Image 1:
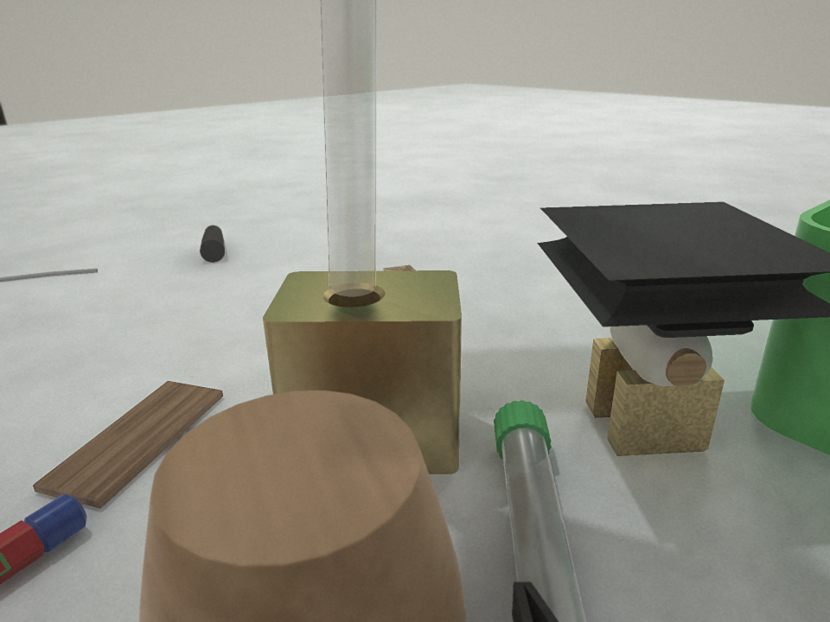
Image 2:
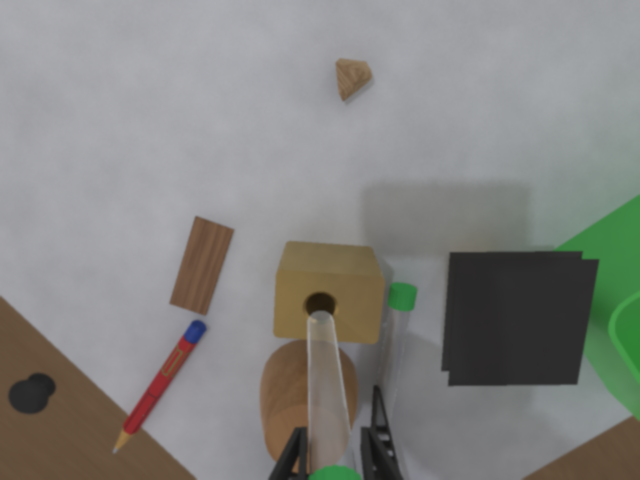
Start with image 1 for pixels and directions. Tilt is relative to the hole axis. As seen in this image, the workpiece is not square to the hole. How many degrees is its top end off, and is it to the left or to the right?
3 degrees, to the right

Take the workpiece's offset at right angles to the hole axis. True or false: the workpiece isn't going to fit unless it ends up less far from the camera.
False
